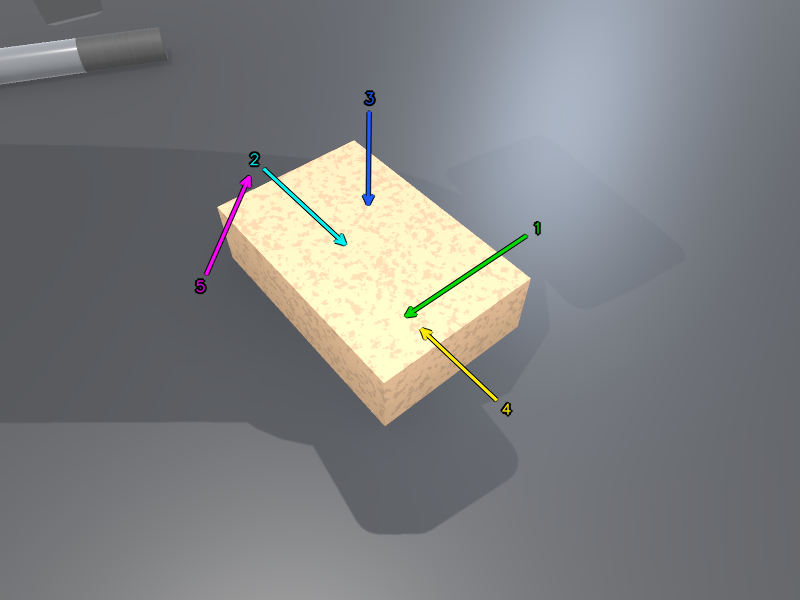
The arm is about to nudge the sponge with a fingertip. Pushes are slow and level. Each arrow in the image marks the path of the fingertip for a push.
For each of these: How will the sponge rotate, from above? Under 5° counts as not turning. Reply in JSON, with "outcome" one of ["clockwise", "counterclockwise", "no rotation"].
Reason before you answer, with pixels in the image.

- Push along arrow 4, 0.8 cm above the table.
Center of mass: (367, 266)
Path: (495, 399) to (422, 329)
Looking along the push, its line passes 0.1 cm left of the center of mass.
That leaves almost no lever to turn it.
Answer: {"outcome": "no rotation"}
